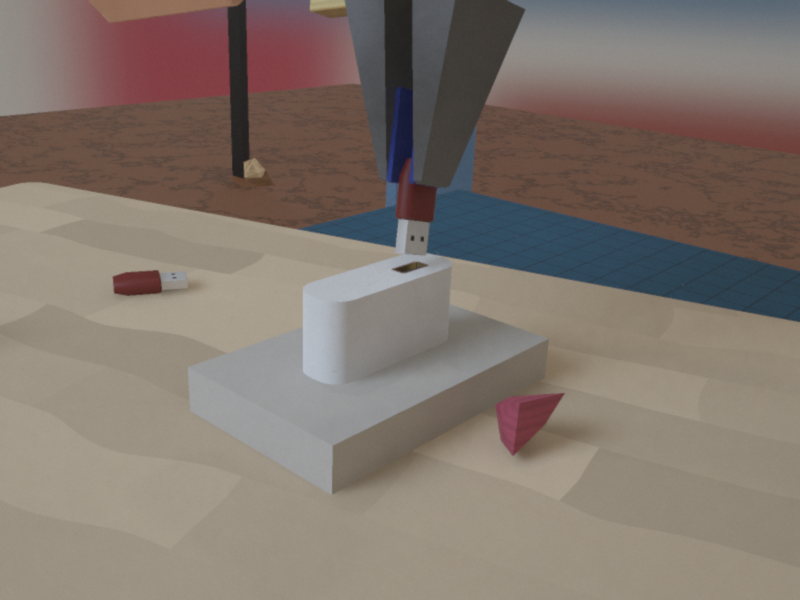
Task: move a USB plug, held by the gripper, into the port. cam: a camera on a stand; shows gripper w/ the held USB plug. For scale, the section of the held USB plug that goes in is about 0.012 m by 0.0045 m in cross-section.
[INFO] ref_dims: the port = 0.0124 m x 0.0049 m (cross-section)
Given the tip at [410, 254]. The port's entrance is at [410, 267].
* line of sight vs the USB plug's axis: 88°
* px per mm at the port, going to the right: 2.8
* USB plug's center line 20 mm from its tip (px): [416, 197]
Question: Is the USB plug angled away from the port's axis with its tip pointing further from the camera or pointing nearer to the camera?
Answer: nearer
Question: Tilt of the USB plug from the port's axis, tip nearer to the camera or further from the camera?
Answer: nearer
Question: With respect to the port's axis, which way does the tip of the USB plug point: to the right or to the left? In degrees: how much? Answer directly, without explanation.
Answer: left, 3°
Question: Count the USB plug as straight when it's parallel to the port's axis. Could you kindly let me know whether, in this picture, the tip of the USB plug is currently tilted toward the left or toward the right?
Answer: The tip is tilted toward the left.
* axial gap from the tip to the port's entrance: 5 mm
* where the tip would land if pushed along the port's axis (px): [410, 267]
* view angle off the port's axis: 71°
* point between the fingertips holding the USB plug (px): [414, 184]
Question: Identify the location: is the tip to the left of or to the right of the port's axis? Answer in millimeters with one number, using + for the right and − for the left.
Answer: 0
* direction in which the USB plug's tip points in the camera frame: [-0.10, 0.99, 0.08]
